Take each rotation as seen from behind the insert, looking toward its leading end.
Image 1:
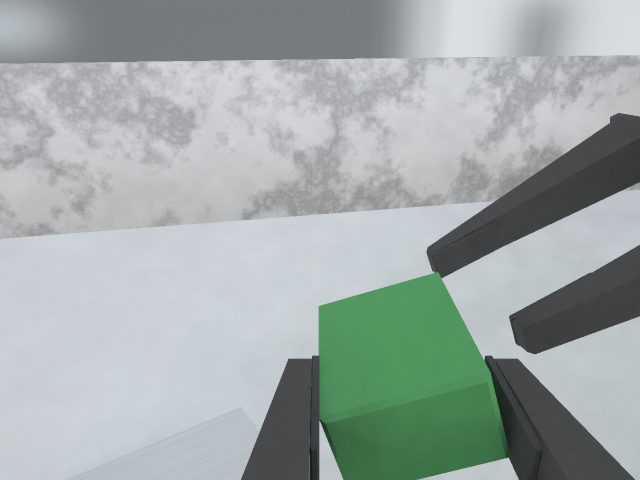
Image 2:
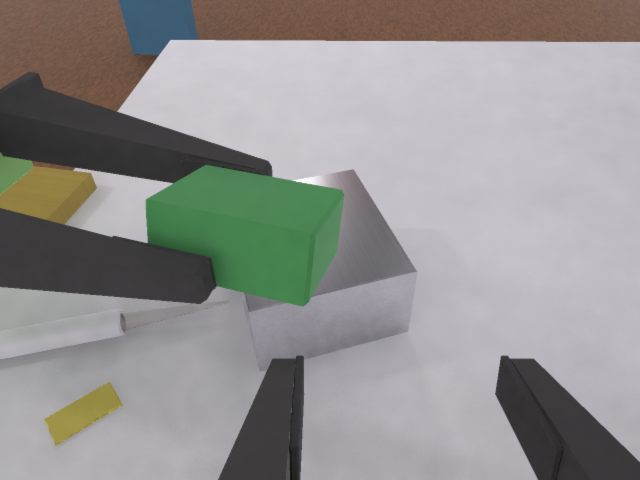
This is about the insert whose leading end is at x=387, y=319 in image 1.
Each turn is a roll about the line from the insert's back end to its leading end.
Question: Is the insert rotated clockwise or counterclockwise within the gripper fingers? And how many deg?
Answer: counterclockwise, 18°

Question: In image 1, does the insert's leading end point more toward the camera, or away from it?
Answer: away
